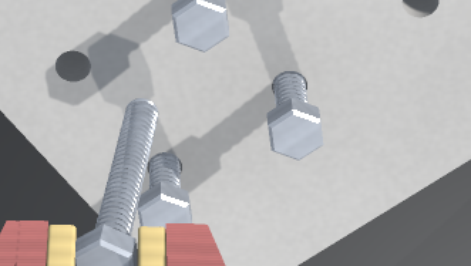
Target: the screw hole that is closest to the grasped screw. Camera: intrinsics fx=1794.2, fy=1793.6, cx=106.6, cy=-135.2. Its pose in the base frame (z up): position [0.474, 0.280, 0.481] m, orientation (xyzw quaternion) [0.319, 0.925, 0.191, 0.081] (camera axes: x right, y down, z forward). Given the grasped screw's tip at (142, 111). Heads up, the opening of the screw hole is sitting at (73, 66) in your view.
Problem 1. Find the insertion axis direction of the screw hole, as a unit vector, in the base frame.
[0.00, 0.00, -1.00]

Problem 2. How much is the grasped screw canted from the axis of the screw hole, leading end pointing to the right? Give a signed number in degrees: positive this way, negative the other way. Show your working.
Leading end at (142, 111)
20 mm back along its center line: (109, 244)
If it were straight, that would be at (139, 247)
The difference has a component of 30.0 px to the left
At about 12.77 px/mm, that's 30.0 / 12.77 = 2.3 mm
Its back end leans asin(2.3 / 20) = 7° that way, so its leading end points to the right
Answer: +7

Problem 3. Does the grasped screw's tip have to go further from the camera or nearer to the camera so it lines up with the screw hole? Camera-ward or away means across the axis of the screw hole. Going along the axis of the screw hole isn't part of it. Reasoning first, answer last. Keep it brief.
Leading end at (142, 111), screw hole at (73, 66)
Gap along the axis ≈ 8.5 mm
Pushed straight in, it lands at (143, 63)
Its miss has a component of 7.0 px nearer to the camera
Scale that way ≈ 9.36 px/mm
Offset = 7.0 / 9.36 = 0.7 mm
Answer: further

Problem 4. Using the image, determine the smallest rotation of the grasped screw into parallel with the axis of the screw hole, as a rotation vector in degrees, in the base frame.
[-4, -5, 0]

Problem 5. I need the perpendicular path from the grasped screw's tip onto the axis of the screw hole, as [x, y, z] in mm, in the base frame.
[5.4, -3.7, 0.0]
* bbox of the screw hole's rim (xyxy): [55, 50, 90, 81]
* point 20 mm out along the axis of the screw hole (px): (62, 188)
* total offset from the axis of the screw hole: 6.6 mm
